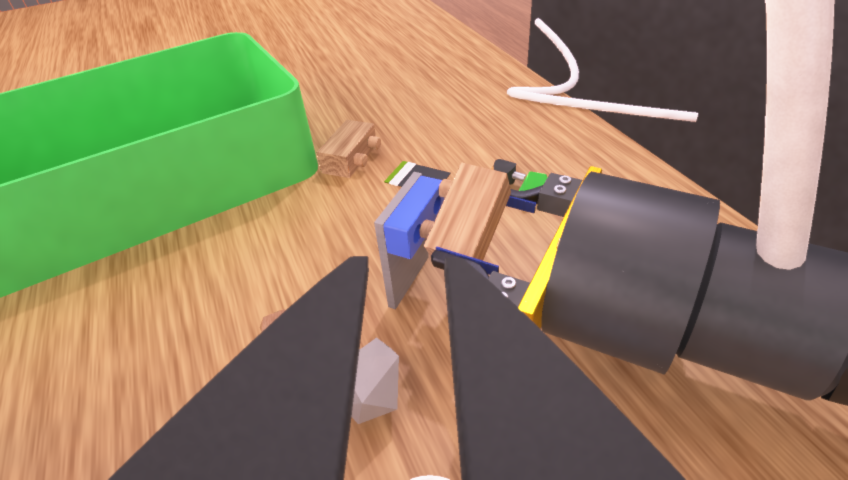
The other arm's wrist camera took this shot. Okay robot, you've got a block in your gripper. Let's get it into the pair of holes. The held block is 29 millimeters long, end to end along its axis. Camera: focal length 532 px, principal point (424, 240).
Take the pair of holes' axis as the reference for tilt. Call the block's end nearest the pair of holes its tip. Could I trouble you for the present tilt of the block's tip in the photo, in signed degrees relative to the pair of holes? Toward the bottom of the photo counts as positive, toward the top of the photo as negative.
-2°
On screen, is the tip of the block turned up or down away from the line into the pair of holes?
up
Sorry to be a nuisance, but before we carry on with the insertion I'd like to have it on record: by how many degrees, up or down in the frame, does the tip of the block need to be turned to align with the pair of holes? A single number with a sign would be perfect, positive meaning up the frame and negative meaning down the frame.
-2°
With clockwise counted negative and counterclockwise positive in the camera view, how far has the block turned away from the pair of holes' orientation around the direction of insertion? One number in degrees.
+25°
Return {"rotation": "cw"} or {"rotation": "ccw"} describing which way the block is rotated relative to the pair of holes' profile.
{"rotation": "ccw"}
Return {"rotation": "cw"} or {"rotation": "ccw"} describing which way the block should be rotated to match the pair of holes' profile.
{"rotation": "cw"}
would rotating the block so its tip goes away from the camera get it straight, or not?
no
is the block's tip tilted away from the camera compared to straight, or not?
yes
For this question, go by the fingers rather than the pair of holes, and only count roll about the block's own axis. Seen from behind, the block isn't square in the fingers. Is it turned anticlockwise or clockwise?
anticlockwise
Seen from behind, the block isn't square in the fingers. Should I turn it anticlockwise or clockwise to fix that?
clockwise
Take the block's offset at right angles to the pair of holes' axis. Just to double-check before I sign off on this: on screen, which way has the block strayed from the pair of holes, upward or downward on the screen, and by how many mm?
Upward, 5.5 mm
